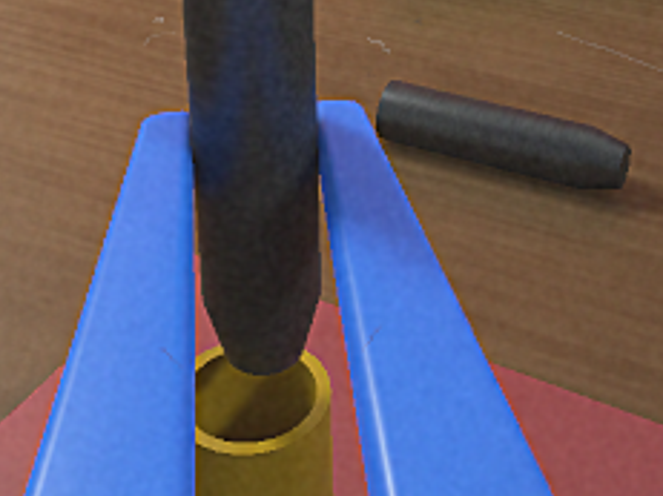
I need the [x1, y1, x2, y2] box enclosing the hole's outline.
[184, 347, 316, 442]
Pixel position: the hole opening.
(250, 393)
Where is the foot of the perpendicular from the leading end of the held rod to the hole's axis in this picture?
(248, 344)
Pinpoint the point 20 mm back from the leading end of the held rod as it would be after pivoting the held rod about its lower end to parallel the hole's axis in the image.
(257, 206)
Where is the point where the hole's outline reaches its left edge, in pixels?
(184, 399)
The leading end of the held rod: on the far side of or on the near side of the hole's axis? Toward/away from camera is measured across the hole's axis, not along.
near side
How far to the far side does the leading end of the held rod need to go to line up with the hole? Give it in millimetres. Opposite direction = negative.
0.8
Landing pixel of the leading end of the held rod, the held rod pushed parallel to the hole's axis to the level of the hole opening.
(266, 396)
